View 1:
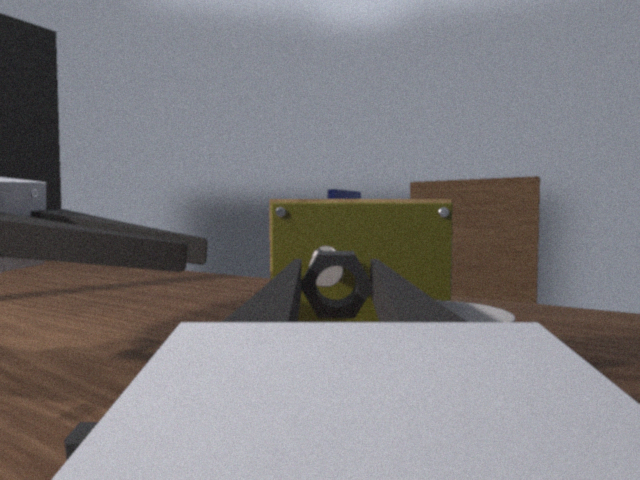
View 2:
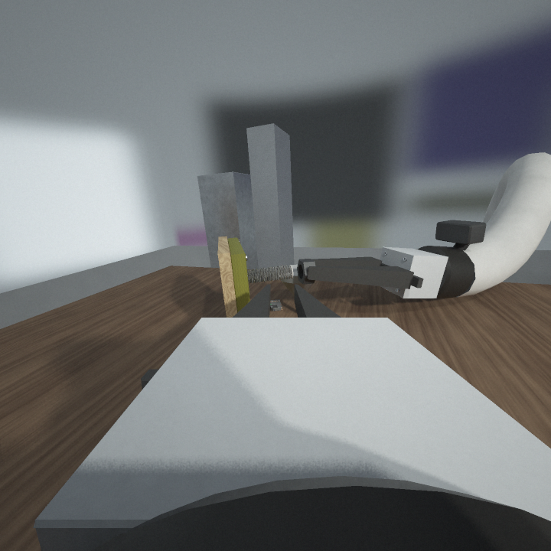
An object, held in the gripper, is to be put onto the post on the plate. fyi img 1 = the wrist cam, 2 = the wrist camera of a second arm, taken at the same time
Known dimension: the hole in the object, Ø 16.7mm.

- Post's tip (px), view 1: (326, 270)
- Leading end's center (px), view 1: (335, 280)
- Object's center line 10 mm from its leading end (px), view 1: (336, 285)
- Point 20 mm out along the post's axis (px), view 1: (326, 276)
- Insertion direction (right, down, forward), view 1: [0.00, -0.05, 1.00]
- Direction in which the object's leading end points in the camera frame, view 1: [0.00, -0.10, 1.00]
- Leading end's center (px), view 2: (300, 271)
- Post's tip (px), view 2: (291, 271)
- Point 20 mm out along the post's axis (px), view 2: (308, 269)
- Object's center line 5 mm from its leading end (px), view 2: (304, 271)
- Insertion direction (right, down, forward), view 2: [-0.97, 0.12, -0.19]
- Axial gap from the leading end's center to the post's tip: 12.0 mm
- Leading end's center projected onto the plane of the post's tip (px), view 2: (290, 273)
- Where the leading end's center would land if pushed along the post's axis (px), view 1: (335, 276)
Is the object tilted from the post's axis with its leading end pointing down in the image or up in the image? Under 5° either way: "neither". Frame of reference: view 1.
neither
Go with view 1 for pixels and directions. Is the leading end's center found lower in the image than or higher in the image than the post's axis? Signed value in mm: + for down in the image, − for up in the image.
3.0
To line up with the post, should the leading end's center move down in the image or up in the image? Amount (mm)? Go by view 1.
Up, 3.0 mm
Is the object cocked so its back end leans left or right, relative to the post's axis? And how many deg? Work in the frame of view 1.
0°
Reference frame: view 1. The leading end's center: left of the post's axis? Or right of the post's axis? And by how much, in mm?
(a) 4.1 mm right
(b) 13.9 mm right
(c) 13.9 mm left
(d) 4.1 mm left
a
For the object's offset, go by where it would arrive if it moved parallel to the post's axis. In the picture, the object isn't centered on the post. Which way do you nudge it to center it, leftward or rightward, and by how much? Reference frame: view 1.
Leftward, 4.1 mm
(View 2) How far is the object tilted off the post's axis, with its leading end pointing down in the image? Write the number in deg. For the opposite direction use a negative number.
-2
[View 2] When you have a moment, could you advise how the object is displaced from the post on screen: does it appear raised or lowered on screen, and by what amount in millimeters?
Lowered, 1.6 mm
